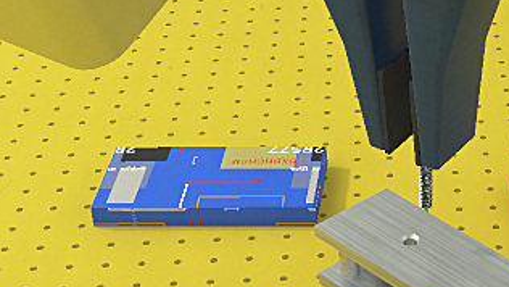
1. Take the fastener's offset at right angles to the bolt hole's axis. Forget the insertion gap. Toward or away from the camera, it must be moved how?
Away from the camera

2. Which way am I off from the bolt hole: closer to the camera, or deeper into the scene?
Closer to the camera.

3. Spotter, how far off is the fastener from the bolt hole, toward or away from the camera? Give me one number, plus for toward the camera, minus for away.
+2.6 mm

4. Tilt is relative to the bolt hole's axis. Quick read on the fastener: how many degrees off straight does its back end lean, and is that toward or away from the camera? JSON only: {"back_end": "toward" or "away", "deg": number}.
{"back_end": "away", "deg": 6}

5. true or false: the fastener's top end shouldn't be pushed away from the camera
true

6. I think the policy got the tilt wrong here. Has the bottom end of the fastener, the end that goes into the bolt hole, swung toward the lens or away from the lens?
toward

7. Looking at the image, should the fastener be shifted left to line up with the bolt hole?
Yes

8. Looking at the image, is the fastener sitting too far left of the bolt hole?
No
